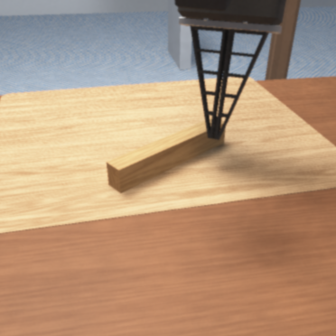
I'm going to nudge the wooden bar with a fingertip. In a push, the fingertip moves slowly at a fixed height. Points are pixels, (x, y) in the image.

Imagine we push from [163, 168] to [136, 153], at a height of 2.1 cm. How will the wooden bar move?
It slides, and turns clockwise by about 20° (seen from above).
